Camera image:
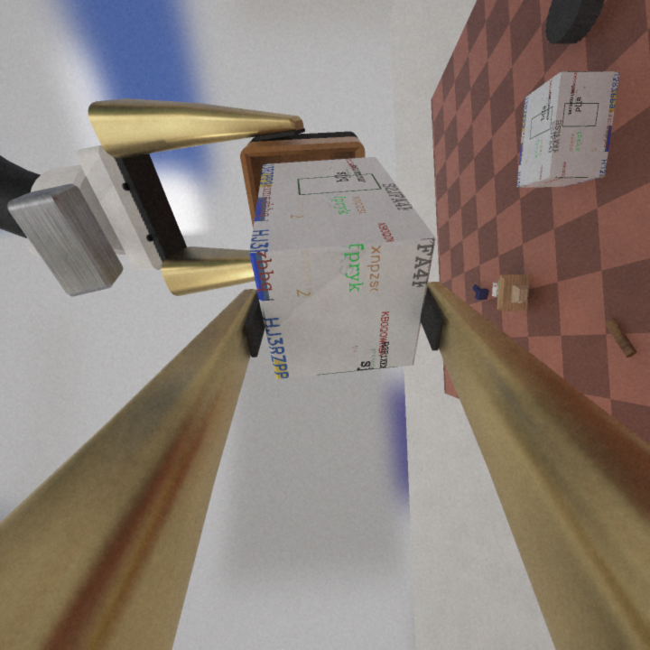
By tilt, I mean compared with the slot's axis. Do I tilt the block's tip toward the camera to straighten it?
No.
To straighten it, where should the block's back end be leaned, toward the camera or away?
It should be leaned toward the camera.
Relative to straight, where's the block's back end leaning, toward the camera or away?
It's leaning away from the camera.
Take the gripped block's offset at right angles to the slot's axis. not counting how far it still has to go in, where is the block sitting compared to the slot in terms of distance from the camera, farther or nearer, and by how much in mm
nearer, 0.9 mm
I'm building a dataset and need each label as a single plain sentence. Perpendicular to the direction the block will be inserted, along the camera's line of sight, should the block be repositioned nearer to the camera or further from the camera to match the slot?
It should be repositioned further from the camera.
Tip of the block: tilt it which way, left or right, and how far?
4° to the right
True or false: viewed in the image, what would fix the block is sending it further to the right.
False
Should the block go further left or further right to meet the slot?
left
